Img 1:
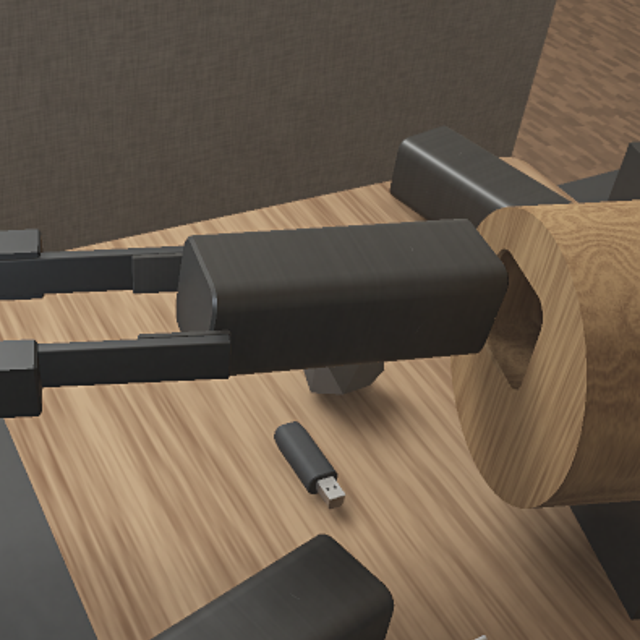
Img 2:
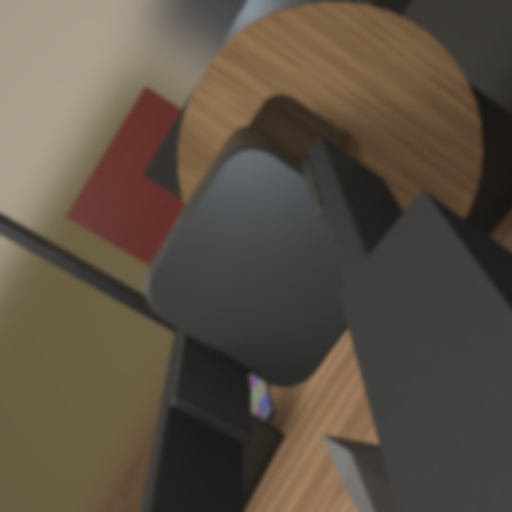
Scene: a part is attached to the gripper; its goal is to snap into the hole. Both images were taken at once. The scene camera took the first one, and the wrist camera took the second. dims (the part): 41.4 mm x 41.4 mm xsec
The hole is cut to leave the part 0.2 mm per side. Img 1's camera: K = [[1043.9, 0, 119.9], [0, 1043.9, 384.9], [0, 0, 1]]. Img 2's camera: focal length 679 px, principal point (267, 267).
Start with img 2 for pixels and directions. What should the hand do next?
Tilt the part's rear end 8° down in the image, pivoting on its tip. Move the part 13 mm right and 9 mm up in the image. Then push it straight in.
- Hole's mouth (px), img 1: (508, 320)
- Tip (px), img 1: (472, 286)
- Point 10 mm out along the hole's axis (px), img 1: (482, 322)
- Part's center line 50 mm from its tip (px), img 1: (350, 295)
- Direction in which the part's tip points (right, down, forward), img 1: [0.98, -0.09, 0.20]
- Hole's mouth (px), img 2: (292, 166)
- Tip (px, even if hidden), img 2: (257, 198)
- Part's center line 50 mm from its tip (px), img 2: (261, 221)
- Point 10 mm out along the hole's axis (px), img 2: (294, 172)
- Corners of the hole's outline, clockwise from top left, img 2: (276, 86), (370, 150), (306, 240), (214, 182)
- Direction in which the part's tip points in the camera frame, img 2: [-0.04, -0.23, 0.97]
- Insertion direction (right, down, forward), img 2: [-0.03, -0.36, 0.93]
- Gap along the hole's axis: 10 mm
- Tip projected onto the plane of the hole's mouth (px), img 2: (257, 191)
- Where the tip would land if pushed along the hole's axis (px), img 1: (497, 284)
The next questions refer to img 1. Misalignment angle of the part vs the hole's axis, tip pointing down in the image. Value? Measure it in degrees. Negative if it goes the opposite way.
-1
